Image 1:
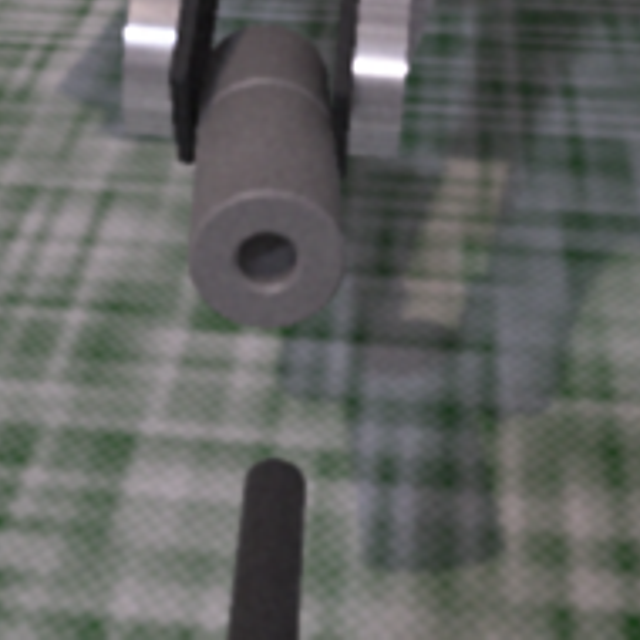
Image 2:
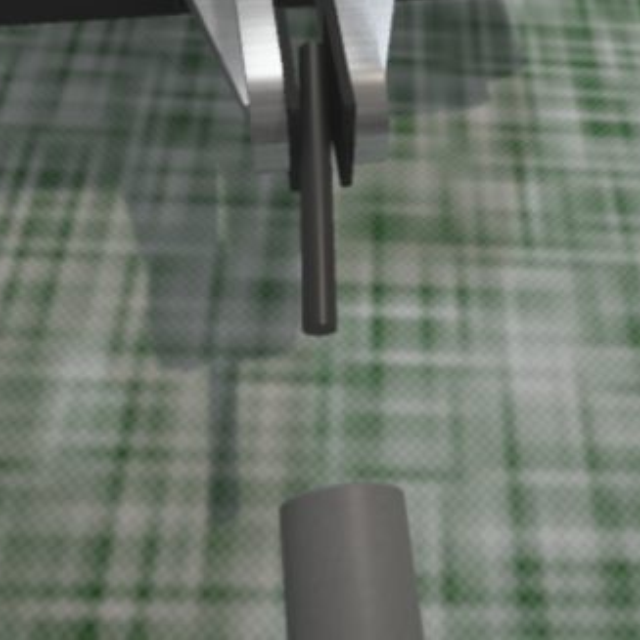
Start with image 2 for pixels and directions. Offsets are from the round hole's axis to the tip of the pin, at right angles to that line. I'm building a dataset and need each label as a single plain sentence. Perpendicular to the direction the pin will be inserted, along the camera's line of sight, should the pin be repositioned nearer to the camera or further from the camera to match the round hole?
It should be repositioned nearer to the camera.

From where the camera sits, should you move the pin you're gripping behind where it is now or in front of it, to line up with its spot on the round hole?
In front

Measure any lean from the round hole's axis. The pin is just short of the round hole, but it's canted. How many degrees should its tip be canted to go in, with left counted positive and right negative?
-3.9°

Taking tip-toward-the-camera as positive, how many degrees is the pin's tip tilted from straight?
-3.3 degrees
